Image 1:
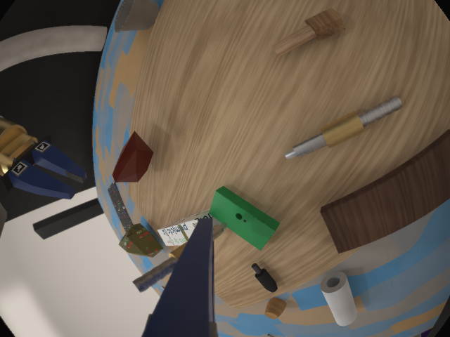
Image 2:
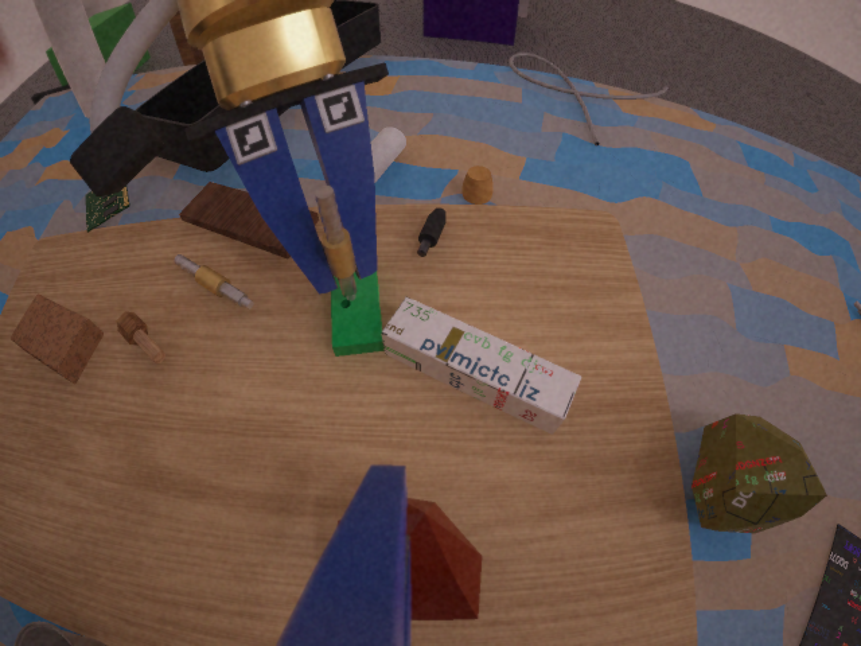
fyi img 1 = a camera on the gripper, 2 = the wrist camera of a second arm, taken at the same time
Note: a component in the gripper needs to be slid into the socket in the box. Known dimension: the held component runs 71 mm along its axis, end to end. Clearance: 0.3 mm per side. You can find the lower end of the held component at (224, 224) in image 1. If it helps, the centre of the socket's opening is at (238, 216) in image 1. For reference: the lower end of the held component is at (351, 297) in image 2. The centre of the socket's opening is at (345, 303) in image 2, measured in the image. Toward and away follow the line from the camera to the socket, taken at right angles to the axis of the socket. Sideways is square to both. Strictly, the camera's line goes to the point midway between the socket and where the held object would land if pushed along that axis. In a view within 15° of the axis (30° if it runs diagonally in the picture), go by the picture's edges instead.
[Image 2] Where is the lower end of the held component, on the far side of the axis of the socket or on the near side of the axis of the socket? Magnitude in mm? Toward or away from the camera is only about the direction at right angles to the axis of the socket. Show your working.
Image 2: tip at (351, 297), socket at (345, 303)
Image 1: tip at (224, 224), socket at (238, 216)
Let g be the gap along the axis, d the offset away from image 2's camera, and s the offset to the right in image 2
s ≈ 3.7 mm
In image 2 it looks 2.4 mm out along the axis: 0.58 g + 0.82 d - 0.01 s = 2.4
In image 1 it looks 11.0 mm out along the axis: 0.7 g - 0.32 d + 0.64 s = 11.0
Solving: g = 10.3 mm, d = -4.3 mm
=> 4.3 mm to the near side
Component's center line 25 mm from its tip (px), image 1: (200, 244)
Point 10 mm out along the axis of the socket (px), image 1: (231, 223)
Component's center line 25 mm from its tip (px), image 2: (343, 266)
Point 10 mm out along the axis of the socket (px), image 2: (342, 292)
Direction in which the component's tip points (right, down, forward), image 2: [-0.02, 0.47, 0.88]
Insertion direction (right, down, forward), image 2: [-0.01, 0.49, 0.87]
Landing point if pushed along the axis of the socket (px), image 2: (354, 308)
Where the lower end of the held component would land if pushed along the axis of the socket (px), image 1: (233, 217)
